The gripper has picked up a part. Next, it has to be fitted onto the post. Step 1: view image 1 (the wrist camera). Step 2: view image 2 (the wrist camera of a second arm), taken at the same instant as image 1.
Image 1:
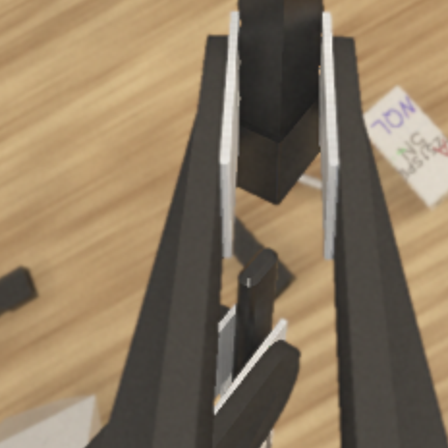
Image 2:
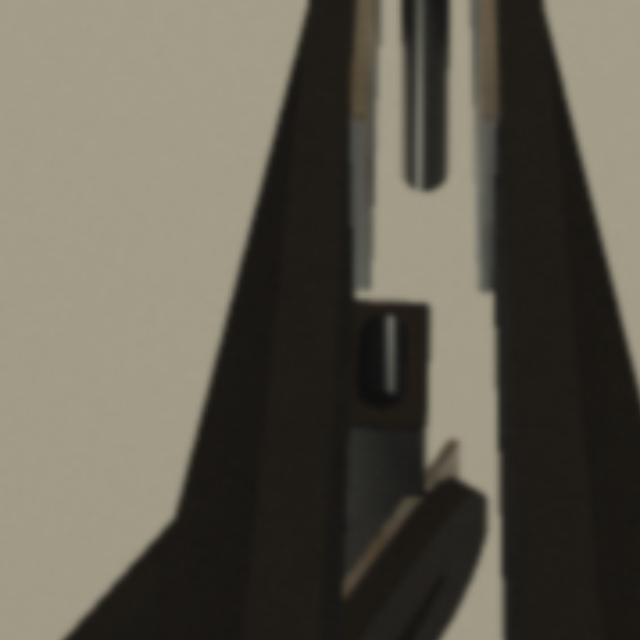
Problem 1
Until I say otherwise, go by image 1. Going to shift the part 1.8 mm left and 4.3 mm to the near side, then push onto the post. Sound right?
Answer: Not yet. That move goes the wrong way. Tilt the part's back end 2° right and 4° to the far side, pivoting on its leading end. Shift the part 1.8 mm left and 4.3 mm to the far side. Then push it straight on.
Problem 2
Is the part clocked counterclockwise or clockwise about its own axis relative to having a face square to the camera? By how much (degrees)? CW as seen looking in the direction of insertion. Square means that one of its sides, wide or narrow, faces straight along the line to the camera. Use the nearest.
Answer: 30° clockwise
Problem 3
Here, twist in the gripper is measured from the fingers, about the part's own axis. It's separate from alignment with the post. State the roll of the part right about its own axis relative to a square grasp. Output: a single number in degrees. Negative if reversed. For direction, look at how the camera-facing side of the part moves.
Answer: -30
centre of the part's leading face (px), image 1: [277, 165]
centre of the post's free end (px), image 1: [258, 262]
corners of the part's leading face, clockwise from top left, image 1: [277, 126], [324, 147], [277, 208], [229, 184]
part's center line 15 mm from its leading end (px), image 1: [280, 89]
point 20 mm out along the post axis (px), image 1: [265, 170]
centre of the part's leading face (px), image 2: [382, 360]
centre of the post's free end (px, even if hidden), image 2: [425, 153]
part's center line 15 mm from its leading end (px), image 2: [382, 465]
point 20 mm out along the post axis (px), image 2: [424, 299]
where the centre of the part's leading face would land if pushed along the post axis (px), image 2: [378, 180]
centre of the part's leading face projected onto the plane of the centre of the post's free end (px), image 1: [268, 284]
